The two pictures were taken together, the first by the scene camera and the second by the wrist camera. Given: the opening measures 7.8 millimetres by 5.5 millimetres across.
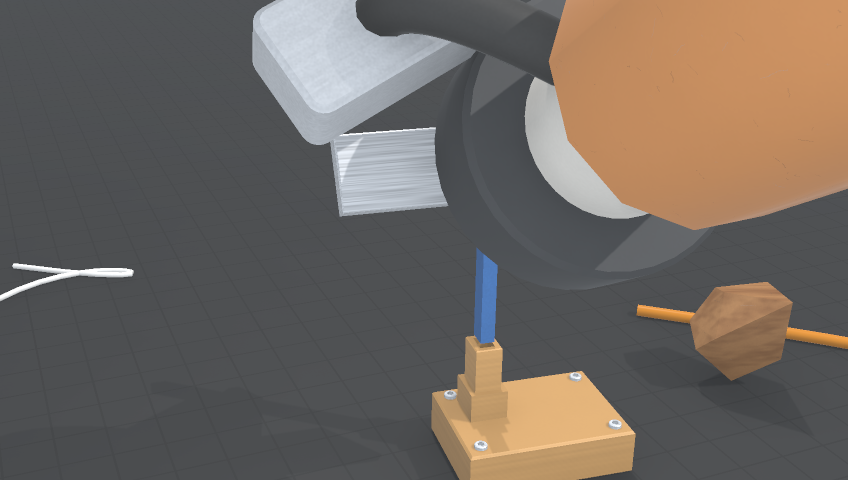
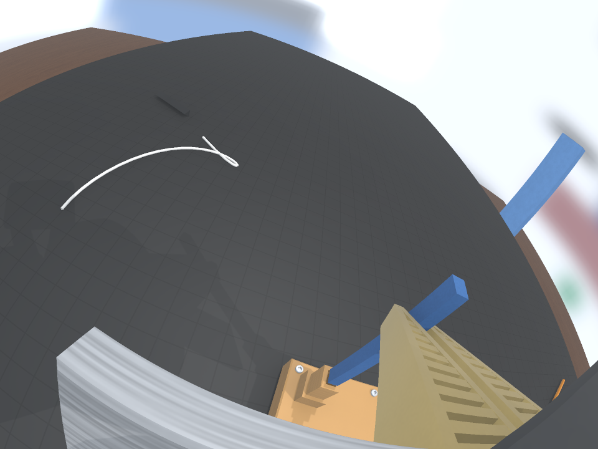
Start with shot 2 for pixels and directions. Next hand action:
It's lined up and straight, so slide it straight in.
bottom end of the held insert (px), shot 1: [484, 338]
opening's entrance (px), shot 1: [484, 342]
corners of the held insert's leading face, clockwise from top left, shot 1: [473, 334], [487, 332], [494, 341], [480, 343]
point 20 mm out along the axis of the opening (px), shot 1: [485, 291]
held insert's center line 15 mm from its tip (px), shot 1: [485, 300]
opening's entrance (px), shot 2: [332, 378]
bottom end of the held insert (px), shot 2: [333, 377]
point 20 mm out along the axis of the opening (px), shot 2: [354, 365]
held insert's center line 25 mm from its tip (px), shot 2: [363, 359]
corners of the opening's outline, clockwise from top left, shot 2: [328, 369], [338, 372], [336, 387], [325, 383]
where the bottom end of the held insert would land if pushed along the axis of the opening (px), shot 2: [332, 378]
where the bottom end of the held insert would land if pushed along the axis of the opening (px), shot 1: [483, 342]
